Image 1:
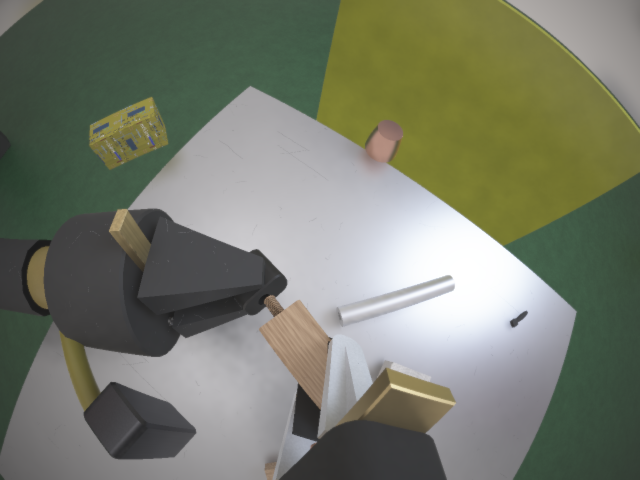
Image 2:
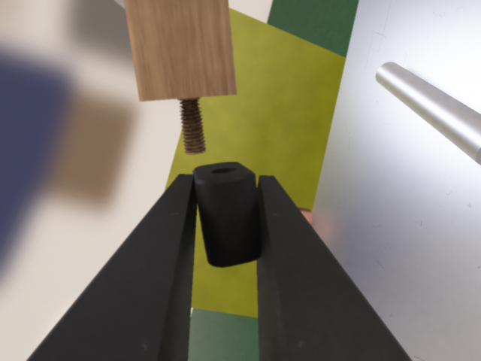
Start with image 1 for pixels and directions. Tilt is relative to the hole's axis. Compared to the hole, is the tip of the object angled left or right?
Right.
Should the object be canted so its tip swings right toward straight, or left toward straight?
Left
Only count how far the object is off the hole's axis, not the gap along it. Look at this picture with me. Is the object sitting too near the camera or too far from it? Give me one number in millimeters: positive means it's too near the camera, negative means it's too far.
+6.8 mm
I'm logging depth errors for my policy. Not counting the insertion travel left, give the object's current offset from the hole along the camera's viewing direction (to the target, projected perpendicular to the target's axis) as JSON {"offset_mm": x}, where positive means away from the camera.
{"offset_mm": -6.8}
